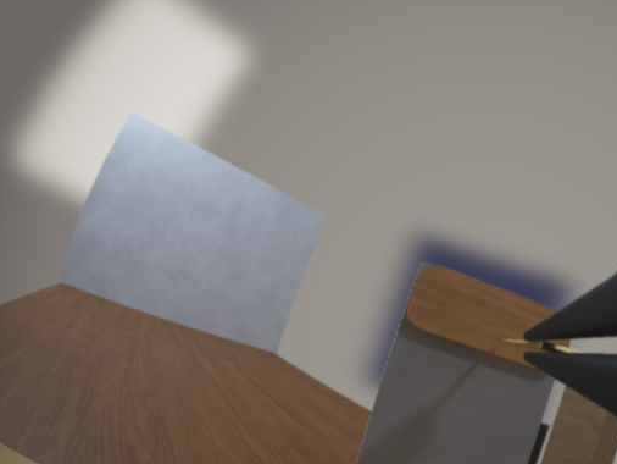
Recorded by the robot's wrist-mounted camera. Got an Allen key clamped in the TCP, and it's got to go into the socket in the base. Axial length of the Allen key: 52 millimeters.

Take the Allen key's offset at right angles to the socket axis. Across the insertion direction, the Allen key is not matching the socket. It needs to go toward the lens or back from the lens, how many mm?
Back from the lens, 3 mm.
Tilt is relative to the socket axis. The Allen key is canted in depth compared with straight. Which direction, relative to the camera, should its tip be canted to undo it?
Toward the camera
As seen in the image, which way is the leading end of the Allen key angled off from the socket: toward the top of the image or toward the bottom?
top
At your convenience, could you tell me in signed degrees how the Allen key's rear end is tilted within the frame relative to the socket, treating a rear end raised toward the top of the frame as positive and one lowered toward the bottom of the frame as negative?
-2°
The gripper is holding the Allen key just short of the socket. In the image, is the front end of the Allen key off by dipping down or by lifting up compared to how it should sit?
up
